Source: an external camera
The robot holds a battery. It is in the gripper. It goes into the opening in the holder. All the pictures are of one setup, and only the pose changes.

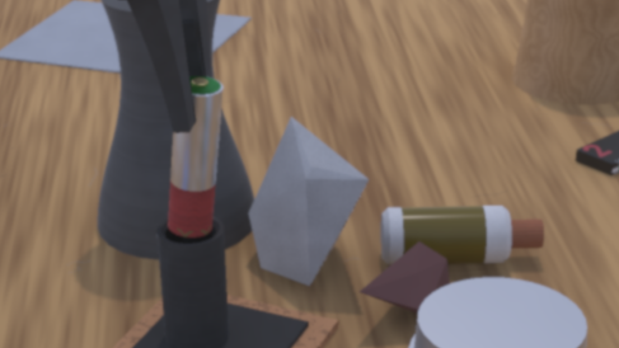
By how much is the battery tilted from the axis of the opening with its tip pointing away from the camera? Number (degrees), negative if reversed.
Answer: +2
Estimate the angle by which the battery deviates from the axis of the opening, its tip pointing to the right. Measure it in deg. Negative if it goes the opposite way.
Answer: -7
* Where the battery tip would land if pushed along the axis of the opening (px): (190, 229)

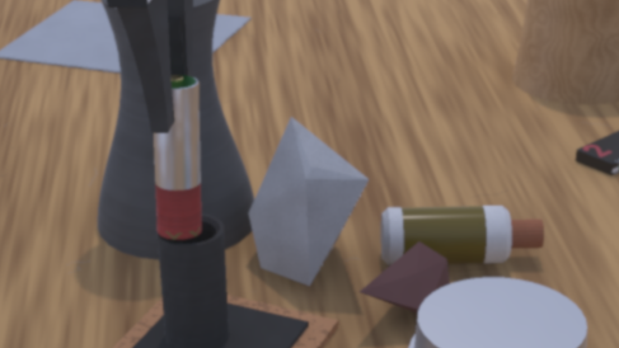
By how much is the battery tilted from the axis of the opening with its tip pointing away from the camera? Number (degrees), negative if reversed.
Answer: -5
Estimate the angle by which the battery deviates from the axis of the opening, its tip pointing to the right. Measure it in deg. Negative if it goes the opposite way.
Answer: -2
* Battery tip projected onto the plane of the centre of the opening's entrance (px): (179, 234)

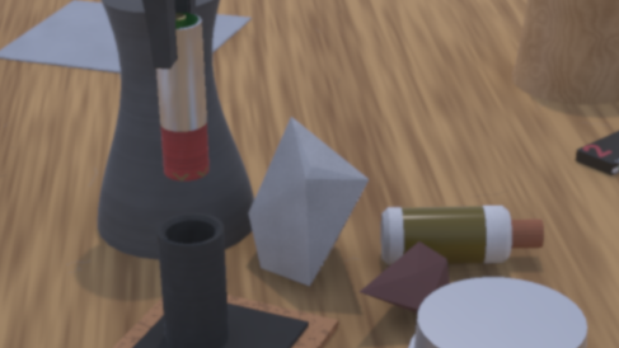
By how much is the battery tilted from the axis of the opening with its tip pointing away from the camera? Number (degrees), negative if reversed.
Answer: 0
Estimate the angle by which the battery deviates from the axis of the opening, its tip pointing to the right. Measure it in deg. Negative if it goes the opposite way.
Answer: 0
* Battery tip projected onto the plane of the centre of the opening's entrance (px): (190, 229)

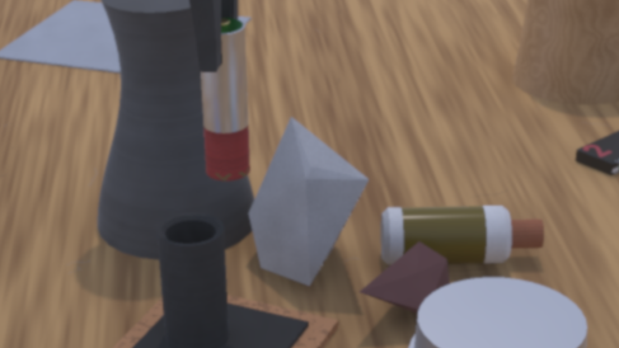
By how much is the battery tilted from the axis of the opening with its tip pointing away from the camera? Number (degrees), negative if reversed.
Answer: 0
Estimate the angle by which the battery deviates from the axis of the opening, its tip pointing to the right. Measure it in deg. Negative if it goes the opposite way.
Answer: 0
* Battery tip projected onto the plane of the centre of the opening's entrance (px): (229, 210)

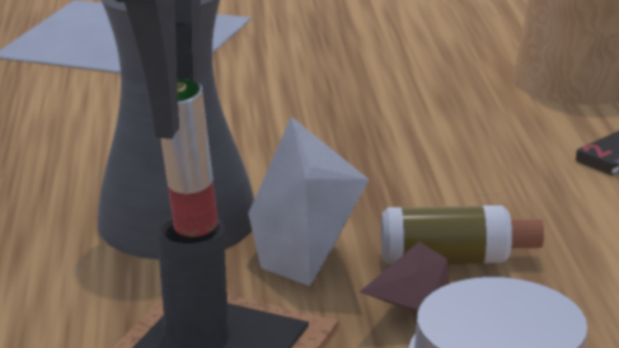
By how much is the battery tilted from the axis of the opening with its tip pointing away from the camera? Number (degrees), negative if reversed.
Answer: +7
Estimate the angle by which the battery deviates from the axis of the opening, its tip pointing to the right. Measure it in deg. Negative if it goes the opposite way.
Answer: +3
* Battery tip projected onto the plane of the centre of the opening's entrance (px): (196, 229)

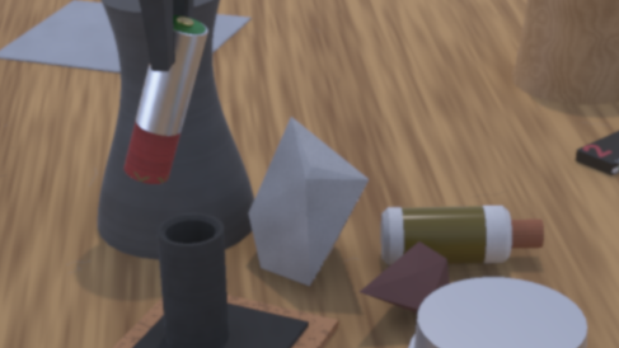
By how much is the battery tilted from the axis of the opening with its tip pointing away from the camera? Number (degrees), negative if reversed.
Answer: +1
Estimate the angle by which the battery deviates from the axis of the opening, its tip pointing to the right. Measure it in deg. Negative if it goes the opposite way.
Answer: -17
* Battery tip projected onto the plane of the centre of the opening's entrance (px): (151, 239)

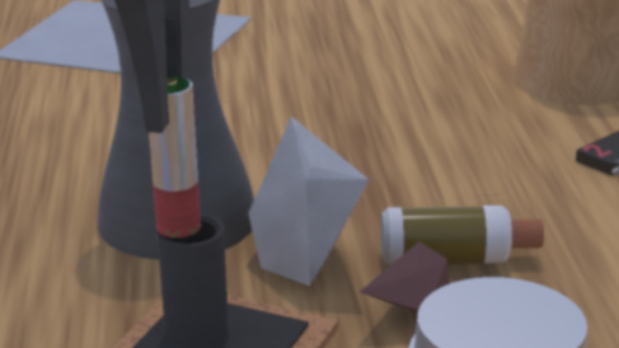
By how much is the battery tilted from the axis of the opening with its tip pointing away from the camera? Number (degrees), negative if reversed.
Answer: 0
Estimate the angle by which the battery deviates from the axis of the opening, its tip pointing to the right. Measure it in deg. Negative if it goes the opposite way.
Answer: 0
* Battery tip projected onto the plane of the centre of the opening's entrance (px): (178, 228)

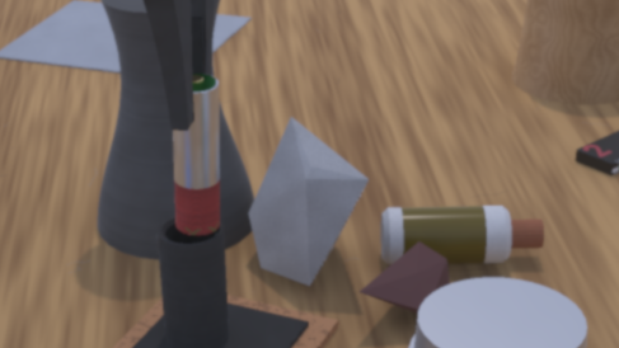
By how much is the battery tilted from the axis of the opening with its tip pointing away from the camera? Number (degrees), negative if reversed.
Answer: +2
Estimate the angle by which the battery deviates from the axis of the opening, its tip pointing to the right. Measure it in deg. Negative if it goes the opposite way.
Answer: -2
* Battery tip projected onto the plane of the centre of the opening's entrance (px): (198, 229)
